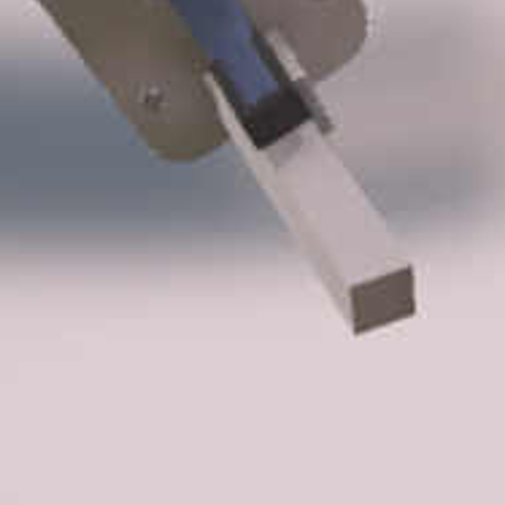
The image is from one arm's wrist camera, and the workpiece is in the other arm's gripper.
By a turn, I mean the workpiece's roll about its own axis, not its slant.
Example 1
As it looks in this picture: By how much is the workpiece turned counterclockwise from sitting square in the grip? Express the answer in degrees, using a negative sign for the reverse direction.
-20
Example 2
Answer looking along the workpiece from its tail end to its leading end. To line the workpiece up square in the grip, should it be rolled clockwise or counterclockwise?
Clockwise
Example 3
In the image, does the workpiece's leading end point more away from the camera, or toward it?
Toward
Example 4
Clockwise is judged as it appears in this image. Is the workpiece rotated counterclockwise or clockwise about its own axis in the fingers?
Clockwise
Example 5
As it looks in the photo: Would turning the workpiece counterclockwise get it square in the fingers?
Yes
